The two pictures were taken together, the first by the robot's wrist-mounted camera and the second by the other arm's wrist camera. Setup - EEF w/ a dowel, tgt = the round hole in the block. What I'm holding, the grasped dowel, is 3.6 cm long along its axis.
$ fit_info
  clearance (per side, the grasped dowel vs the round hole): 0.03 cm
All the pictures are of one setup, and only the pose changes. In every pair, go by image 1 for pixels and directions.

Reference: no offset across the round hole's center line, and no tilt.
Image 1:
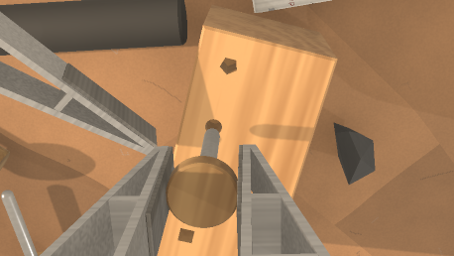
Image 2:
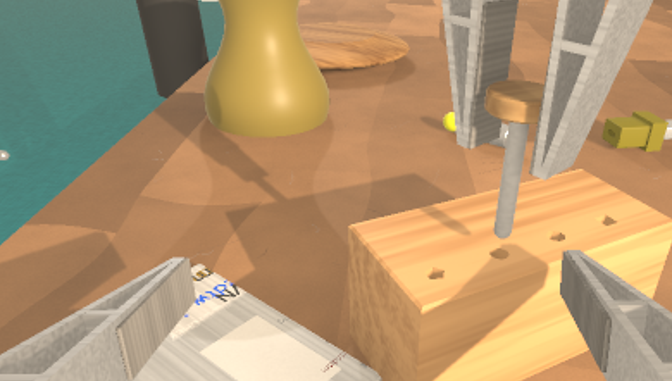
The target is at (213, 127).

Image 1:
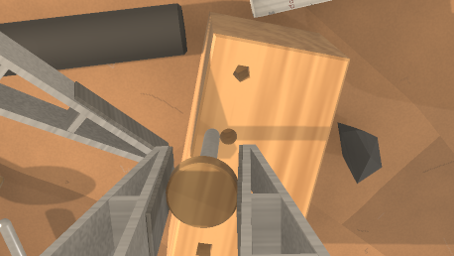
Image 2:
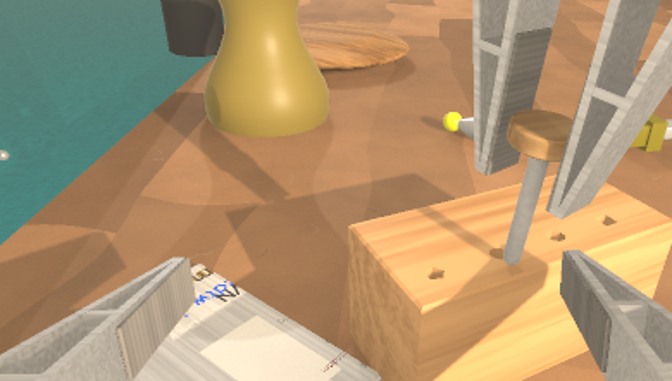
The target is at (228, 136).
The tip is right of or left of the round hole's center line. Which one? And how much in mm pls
left, 4.3 mm

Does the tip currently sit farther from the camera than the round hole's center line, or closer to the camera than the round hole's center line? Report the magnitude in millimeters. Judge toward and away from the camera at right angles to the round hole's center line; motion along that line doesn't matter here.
closer, 1.7 mm

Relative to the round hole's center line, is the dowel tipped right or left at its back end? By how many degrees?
left, 5.6°
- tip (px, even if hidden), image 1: (212, 133)

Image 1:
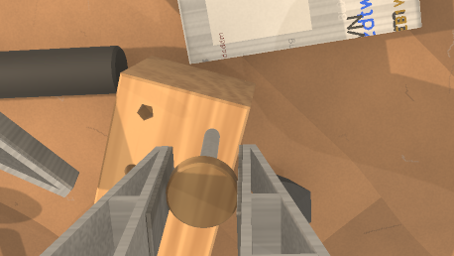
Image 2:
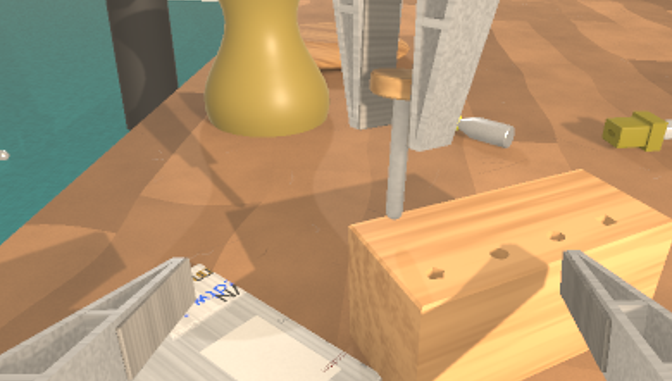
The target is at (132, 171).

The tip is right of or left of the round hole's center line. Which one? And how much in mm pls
right, 24.3 mm

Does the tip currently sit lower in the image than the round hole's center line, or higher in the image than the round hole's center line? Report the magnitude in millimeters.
higher, 13.2 mm

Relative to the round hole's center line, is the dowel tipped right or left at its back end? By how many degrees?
right, 3.3°

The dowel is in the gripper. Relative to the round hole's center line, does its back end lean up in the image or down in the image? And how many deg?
down, 6.3°
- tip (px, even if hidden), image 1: (212, 133)

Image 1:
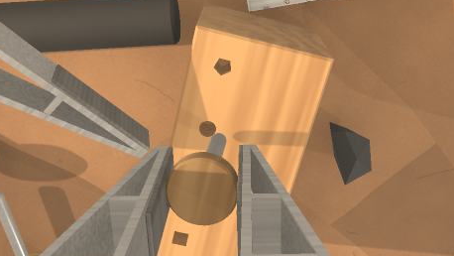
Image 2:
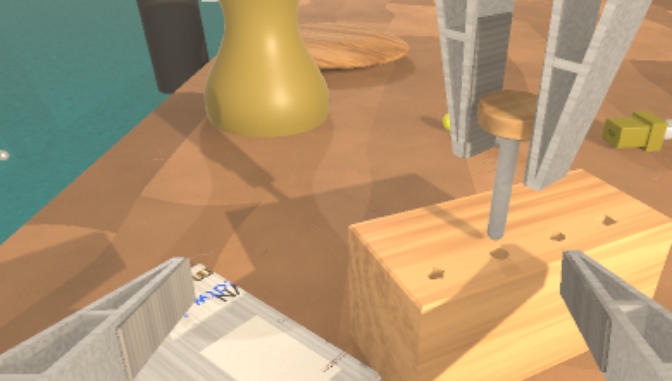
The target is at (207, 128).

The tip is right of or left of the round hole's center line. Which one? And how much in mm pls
right, 3.6 mm

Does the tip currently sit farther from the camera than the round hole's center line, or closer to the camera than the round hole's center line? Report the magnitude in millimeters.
farther, 1.6 mm

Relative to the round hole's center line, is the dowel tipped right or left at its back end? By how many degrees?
left, 4.5°

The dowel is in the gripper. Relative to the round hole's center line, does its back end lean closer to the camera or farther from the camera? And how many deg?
closer, 4.1°
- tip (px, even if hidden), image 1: (219, 138)

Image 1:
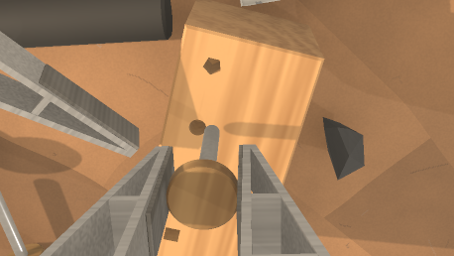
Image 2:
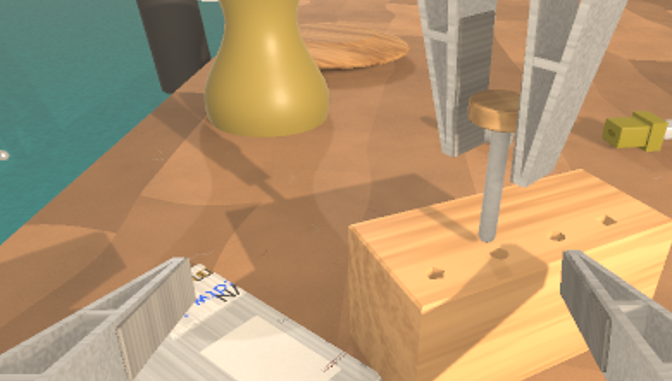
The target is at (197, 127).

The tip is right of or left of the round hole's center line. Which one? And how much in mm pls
right, 4.1 mm

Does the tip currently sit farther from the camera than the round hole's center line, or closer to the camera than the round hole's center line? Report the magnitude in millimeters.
closer, 1.0 mm

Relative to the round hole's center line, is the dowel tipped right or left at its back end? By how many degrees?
0.0°

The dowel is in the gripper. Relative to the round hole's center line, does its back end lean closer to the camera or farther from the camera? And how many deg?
0.0°
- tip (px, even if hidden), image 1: (212, 129)

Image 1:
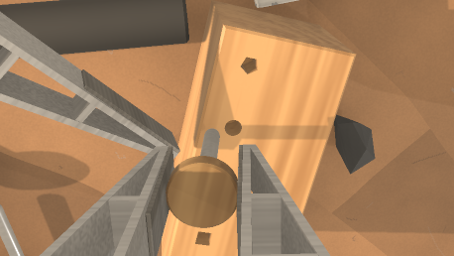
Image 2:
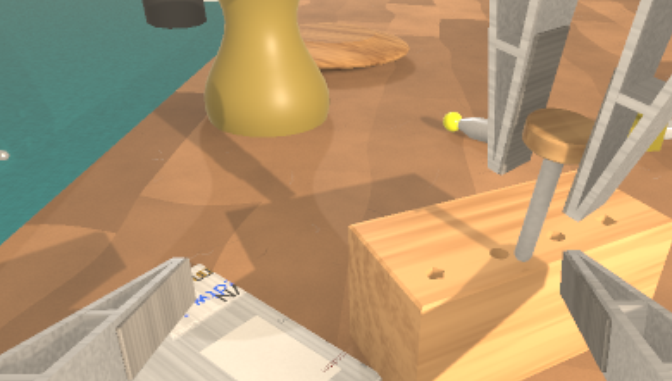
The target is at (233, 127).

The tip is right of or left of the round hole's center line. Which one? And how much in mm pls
left, 6.0 mm

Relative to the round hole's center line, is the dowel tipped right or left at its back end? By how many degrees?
left, 7.7°

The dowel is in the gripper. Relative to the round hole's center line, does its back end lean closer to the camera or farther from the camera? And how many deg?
closer, 3.8°
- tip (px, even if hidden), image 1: (212, 133)
